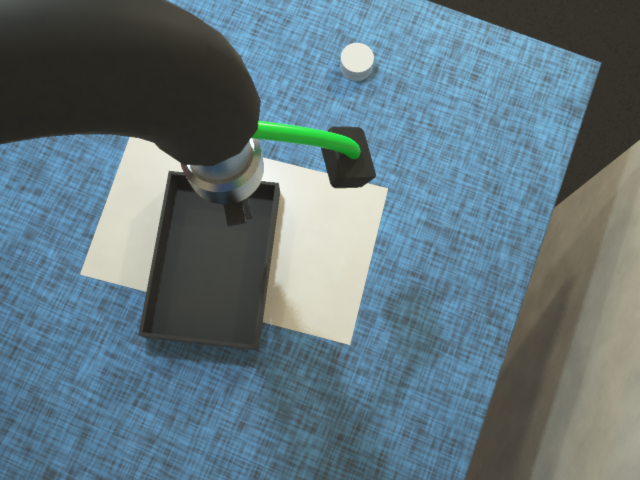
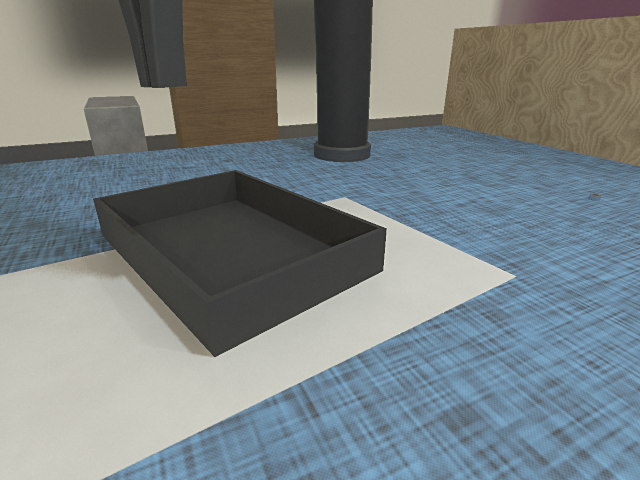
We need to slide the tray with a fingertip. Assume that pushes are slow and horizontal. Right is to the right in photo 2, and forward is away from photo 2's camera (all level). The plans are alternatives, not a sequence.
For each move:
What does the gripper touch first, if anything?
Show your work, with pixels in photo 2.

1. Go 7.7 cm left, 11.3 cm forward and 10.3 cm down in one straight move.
Path of the gripper's tip: (164, 86) to (143, 196)
Height above the table: 12.9 cm to 2.6 cm
After 15.8 cm, a finger hits the tray at (152, 188).
Answer: The tray

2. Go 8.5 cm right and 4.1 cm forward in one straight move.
Path of the gripper's tip: (164, 86) to (319, 81)
Height above the table: 12.9 cm to 12.9 cm
Nothing is in the way.
Answer: Nothing

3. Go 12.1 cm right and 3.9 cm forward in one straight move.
Path of the gripper's tip: (164, 86) to (376, 82)
Height above the table: 12.9 cm to 12.9 cm
Nothing is in the way.
Answer: Nothing
